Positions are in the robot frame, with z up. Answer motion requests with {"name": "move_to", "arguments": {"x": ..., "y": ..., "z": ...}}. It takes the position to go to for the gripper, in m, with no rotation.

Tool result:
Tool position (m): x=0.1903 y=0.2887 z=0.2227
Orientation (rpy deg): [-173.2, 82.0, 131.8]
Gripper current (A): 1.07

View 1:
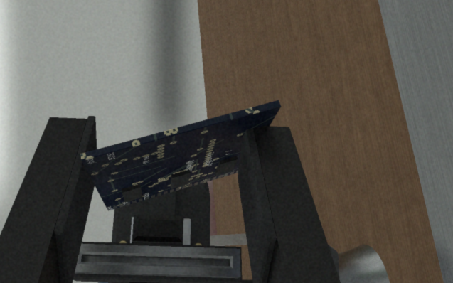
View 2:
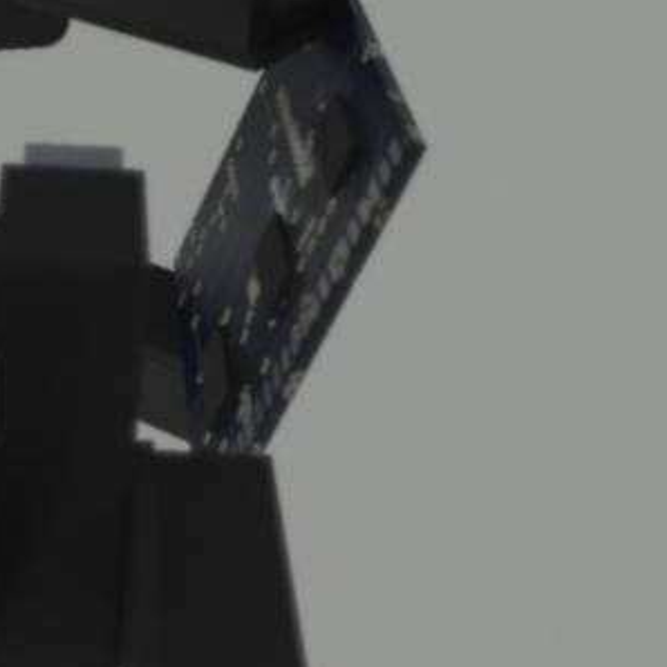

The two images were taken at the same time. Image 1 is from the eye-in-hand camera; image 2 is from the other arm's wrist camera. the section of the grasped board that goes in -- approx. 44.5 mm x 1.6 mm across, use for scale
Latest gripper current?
1.07 A
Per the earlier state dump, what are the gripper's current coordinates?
x=0.1903 y=0.2887 z=0.2227
